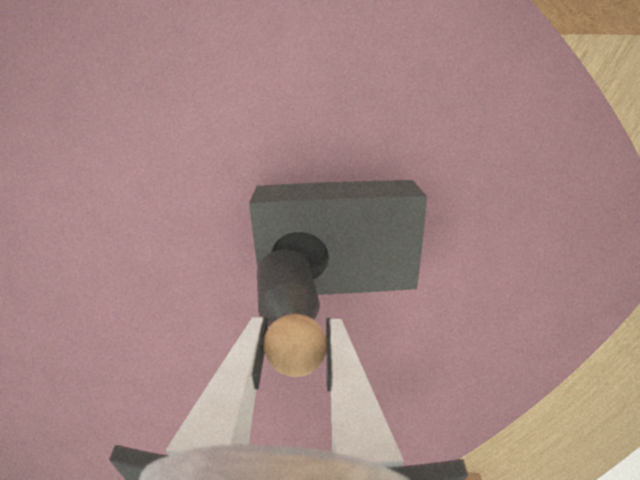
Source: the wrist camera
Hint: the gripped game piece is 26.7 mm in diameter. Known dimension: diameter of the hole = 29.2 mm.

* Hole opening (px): [299, 258]
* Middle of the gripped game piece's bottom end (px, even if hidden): [283, 272]
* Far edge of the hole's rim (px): [297, 282]
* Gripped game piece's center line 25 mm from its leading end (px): [288, 303]
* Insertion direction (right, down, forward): [-0.03, -0.45, 0.89]
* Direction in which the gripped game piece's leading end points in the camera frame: [-0.17, -0.47, 0.87]
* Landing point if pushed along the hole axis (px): [284, 267]
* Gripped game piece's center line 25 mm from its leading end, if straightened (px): [279, 303]

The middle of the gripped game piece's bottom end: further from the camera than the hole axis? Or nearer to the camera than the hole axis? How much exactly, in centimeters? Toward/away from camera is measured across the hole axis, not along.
0.62 cm further

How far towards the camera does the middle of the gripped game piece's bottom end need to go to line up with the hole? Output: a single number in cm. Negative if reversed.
0.62

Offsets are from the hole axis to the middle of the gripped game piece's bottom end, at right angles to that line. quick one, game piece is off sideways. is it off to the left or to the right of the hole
to the left

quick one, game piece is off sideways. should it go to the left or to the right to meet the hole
to the right

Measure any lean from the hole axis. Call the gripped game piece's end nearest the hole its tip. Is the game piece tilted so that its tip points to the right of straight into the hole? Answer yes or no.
no

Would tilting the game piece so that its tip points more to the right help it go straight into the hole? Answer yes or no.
yes

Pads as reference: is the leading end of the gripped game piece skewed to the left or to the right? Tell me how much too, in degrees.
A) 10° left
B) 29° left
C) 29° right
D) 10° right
A
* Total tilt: 8°
